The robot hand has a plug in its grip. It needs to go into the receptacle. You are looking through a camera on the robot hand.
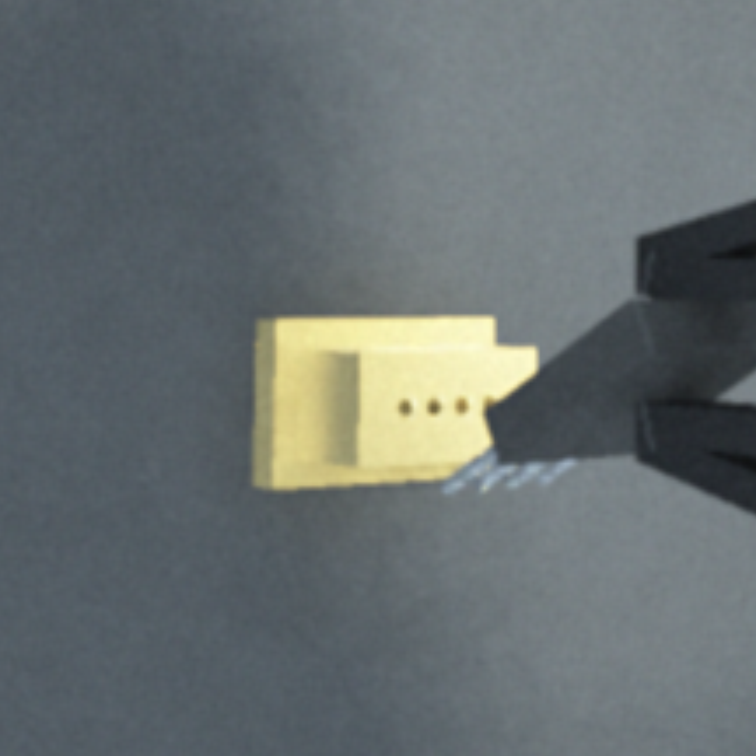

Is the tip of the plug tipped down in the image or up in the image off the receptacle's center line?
down
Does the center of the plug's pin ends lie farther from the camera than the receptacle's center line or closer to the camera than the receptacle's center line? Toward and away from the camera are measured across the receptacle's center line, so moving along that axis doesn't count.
closer
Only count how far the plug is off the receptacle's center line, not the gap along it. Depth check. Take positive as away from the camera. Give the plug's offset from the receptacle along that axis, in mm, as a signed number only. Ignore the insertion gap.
-12.7
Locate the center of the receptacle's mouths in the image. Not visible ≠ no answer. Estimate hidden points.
(449, 406)
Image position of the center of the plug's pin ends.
(494, 482)
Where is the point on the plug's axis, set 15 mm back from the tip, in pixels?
(640, 376)
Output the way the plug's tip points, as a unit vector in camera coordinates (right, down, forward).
[-0.64, 0.49, 0.60]
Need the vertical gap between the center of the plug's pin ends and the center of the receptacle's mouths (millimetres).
22.4
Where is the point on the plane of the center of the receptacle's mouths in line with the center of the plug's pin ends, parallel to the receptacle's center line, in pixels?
(294, 456)
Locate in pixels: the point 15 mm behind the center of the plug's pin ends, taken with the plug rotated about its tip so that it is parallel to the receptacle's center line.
(654, 503)
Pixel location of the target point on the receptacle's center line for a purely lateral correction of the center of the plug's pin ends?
(653, 426)
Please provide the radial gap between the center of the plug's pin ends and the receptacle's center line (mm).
13.6
